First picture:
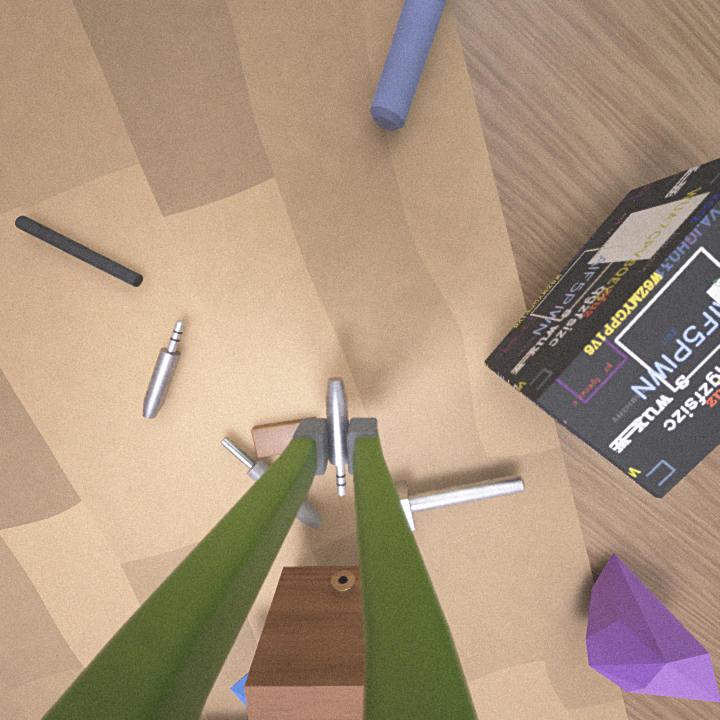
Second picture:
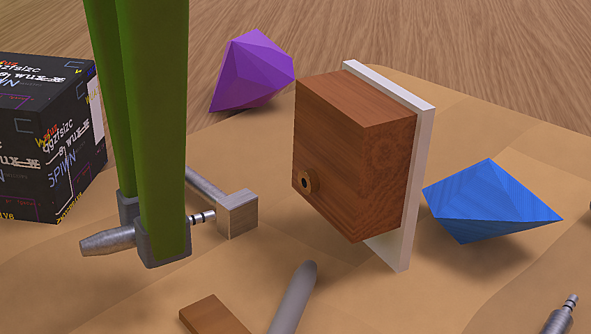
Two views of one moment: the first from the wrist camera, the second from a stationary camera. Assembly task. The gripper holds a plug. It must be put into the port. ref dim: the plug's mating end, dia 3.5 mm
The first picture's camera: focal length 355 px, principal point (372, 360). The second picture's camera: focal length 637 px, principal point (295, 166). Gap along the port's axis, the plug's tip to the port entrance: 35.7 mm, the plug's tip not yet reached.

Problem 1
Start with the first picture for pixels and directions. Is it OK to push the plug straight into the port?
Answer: Not yet. Tilt the plug's tail end 2° further from the camera, pivoting on its tip. Shift the plug 0.0011 m to the left and 0.0029 m nearer to the camera. Then slide it straight in.
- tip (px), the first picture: (341, 493)
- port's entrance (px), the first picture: (343, 580)
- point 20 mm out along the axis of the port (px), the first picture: (340, 535)
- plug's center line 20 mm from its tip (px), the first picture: (339, 445)
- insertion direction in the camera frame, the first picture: [0.02, 0.98, 0.21]
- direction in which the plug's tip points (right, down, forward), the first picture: [0.03, 0.97, 0.25]
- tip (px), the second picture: (214, 214)
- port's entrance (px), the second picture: (304, 182)
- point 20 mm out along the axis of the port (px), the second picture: (255, 196)
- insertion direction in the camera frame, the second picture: [0.86, -0.24, 0.45]
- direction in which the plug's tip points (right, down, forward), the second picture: [0.86, -0.20, 0.47]
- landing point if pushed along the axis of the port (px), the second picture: (302, 188)
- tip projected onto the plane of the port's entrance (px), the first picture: (345, 573)

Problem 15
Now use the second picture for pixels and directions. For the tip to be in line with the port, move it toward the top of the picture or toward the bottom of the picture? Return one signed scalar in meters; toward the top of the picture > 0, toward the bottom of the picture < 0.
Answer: 0.0019

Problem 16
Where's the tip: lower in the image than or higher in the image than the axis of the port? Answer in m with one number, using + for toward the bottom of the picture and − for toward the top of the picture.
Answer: 0.0019

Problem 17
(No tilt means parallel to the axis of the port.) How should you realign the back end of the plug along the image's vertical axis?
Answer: Tilt it down

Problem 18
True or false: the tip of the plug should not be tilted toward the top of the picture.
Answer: False
